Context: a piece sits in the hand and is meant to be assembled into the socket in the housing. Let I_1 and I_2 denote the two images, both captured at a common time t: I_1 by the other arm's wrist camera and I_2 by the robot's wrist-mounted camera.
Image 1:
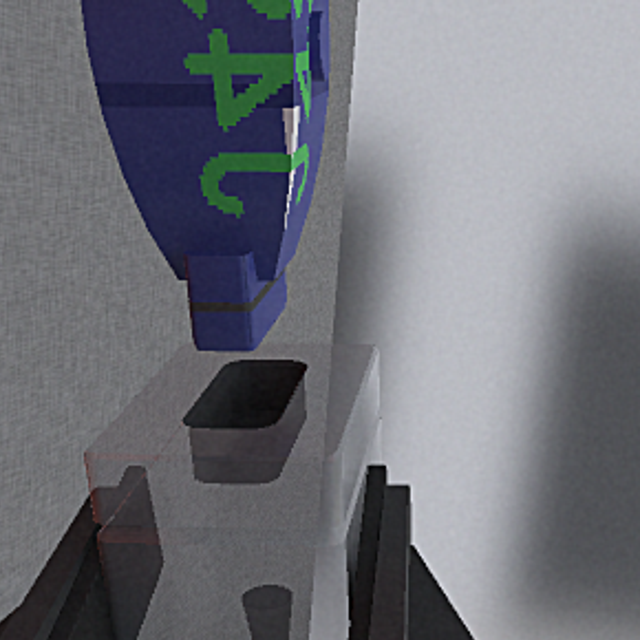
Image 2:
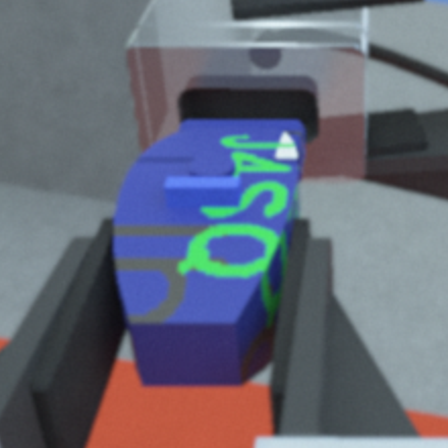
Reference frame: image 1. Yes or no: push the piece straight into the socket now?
Yes. It's lined up and straight, so guide it straight in.
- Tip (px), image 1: (244, 326)
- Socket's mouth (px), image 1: (249, 391)
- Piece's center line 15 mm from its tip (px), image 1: (230, 167)
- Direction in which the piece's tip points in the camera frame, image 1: [0.00, 0.90, 0.44]
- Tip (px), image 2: (243, 137)
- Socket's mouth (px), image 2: (249, 116)
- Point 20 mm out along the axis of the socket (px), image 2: (231, 182)
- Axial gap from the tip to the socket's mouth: 7 mm
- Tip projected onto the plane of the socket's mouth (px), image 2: (249, 116)
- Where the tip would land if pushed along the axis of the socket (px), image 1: (249, 391)
